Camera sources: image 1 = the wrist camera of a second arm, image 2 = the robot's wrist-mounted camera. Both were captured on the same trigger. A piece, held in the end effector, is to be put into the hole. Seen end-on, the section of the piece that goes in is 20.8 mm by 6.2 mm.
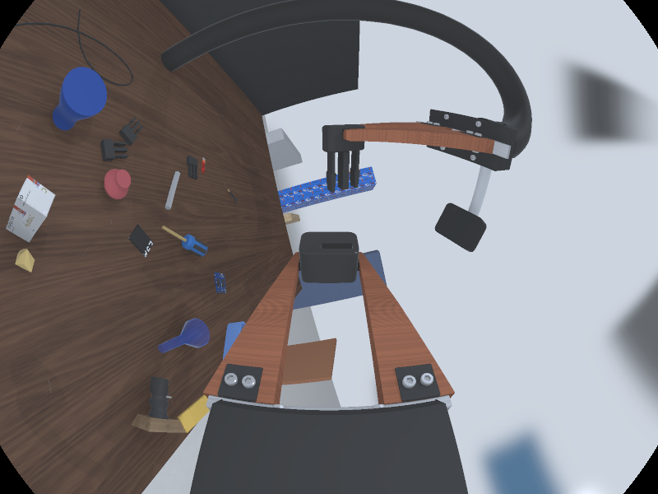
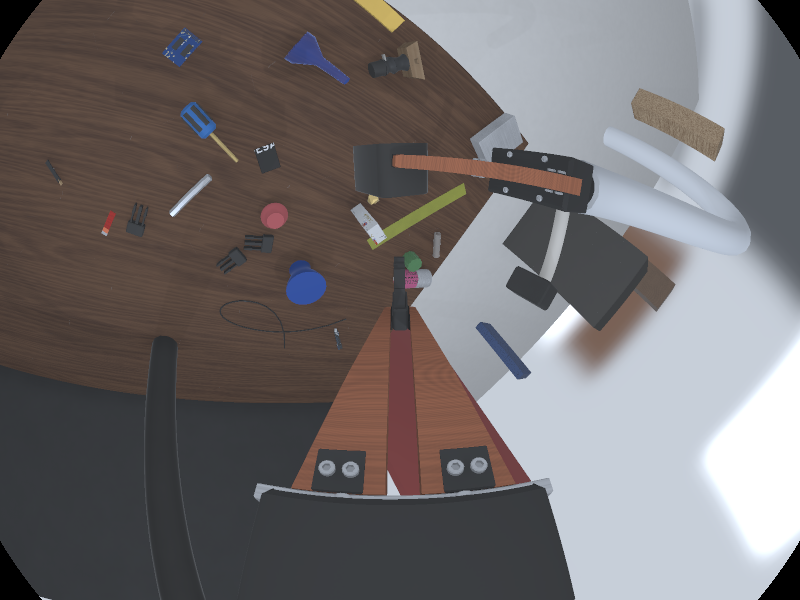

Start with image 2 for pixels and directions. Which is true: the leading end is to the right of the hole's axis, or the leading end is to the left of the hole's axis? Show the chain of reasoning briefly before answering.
Leading end at [399, 262], hole at [402, 191]
Gap along the axis ≈ 39.4 mm
Pushed straight in, it lands at [397, 193]
Its miss has a component of 5.2 px to the left
Scale that way ≈ 1.91 px/mm
Offset = 5.2 / 1.91 = 2.7 mm
=> Left

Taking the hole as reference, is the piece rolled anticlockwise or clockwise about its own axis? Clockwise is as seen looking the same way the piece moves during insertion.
Anticlockwise

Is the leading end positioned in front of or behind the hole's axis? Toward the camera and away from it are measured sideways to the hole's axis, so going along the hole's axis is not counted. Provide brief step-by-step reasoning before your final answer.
Image 2: leading end at [399, 262], hole at [402, 191]
Image 1: leading end at [342, 188], hole at [336, 245]
Let g be the gap along the axis, d the offset away from image 2's camera, and s the offset to the right in image 2
s ≈ -2.7 mm
In image 2 it looks 39.7 mm out along the axis: 0.99 g - 0.15 d = 39.7
In image 1 it looks 2.9 mm across the axis (right is positive): -0.85 d + 0.52 s = 2.9
Solving: g = 39.3 mm, d = -5.1 mm
=> In front
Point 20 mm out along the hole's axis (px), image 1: [337, 219]
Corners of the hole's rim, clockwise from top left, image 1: [321, 243], [352, 243], [353, 248], [321, 248]
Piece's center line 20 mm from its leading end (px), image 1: [343, 156]
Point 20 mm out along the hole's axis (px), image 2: [403, 226]
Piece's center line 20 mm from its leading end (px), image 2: [399, 293]
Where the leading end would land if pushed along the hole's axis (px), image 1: [341, 241]
